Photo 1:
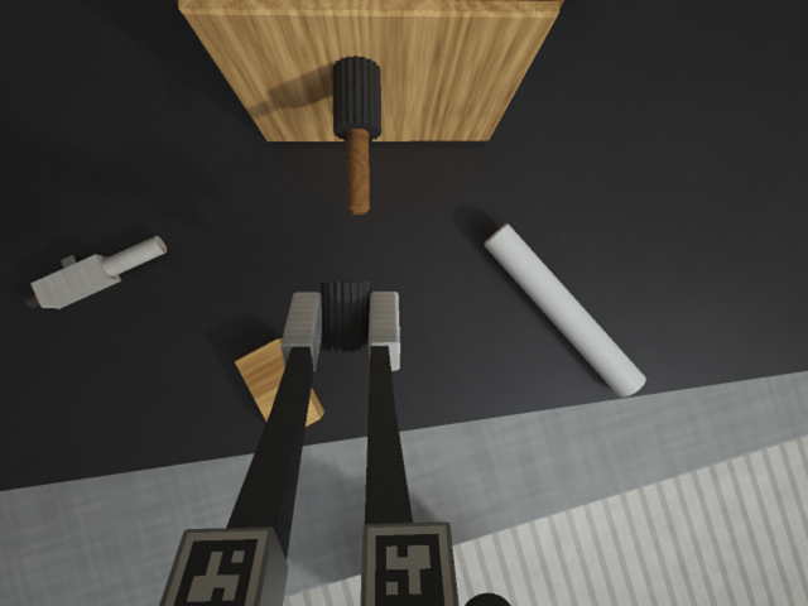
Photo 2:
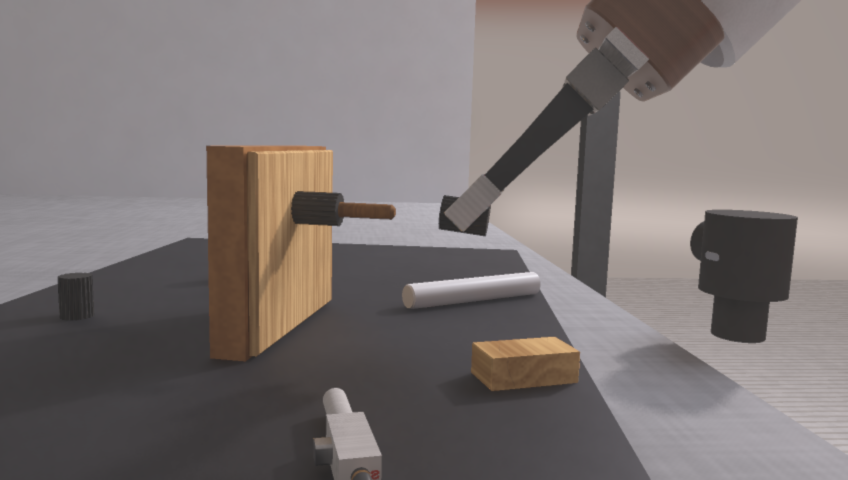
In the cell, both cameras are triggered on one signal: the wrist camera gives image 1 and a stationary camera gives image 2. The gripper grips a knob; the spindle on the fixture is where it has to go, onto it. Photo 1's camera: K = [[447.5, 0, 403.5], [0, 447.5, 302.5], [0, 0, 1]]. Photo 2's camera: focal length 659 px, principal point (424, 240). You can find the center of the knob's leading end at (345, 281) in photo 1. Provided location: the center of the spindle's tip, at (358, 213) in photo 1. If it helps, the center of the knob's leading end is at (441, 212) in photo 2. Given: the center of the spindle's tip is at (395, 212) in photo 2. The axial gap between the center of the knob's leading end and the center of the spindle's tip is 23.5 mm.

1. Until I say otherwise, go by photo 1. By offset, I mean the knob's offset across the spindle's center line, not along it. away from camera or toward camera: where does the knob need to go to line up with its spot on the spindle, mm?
away from camera, 1.2 mm
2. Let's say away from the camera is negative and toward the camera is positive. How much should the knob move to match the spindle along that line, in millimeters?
-1.2 mm
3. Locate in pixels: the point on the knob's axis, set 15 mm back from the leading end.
(346, 326)
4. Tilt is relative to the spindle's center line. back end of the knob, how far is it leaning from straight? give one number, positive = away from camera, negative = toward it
+6°
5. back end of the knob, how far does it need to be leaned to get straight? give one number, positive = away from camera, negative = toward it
-6°
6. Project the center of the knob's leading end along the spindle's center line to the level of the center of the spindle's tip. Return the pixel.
(345, 212)
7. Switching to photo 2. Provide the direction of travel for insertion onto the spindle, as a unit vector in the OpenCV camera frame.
[-0.99, -0.05, 0.16]
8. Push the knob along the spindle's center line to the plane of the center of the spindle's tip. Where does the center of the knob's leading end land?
(393, 209)
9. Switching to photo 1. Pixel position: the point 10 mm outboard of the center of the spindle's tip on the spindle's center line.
(358, 242)
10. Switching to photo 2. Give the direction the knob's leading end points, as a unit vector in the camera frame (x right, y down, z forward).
[-0.98, -0.15, 0.15]
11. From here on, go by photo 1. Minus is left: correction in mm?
4.5 mm
